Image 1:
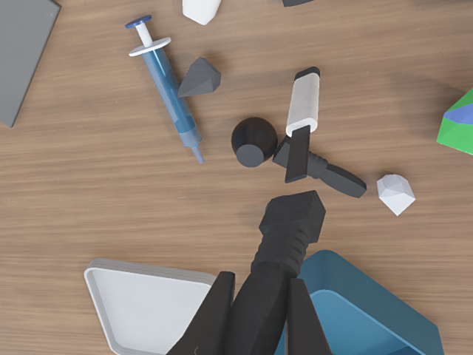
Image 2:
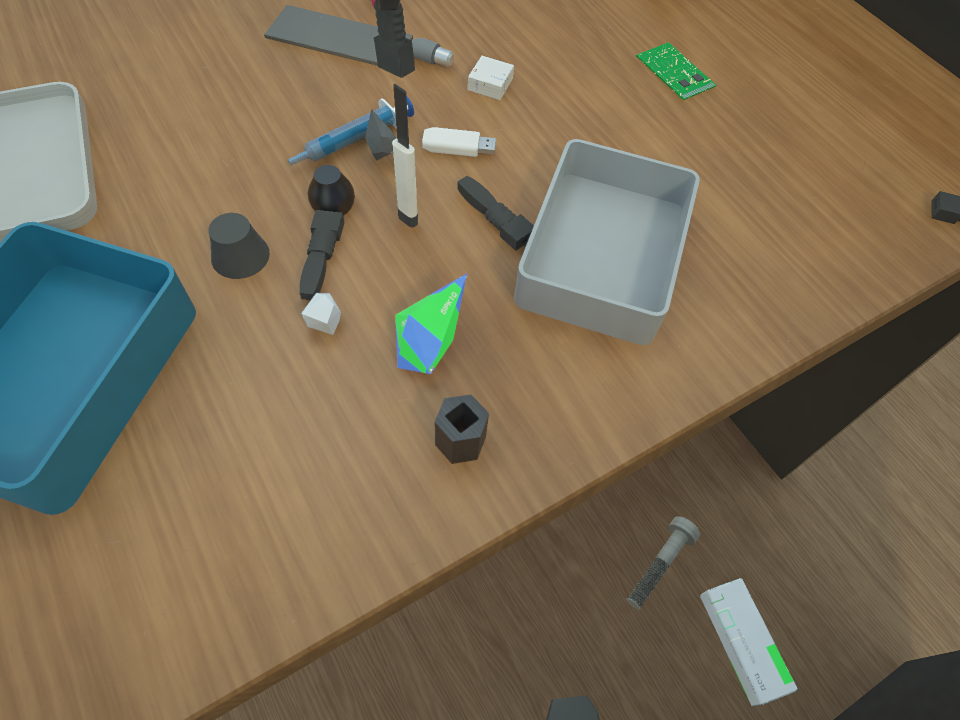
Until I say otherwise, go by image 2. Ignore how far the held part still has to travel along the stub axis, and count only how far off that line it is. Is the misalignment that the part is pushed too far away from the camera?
No
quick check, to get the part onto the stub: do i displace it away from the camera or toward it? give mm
away from the camera, 2.2 mm
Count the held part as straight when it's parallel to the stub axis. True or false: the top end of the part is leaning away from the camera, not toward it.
True
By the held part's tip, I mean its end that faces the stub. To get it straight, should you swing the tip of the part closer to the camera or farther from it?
farther
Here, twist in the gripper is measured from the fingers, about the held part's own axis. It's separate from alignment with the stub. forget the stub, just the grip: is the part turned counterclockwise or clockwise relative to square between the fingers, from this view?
counterclockwise
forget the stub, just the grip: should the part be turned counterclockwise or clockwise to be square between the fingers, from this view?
clockwise
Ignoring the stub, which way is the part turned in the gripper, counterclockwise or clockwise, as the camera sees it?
It's turned counterclockwise in the gripper.
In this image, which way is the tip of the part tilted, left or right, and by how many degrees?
Right, 3.3 degrees
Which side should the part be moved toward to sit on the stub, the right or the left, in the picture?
right
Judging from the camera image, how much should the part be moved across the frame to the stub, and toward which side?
1.0 mm toward the right
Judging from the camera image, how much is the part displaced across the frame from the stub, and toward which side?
1.0 mm toward the left
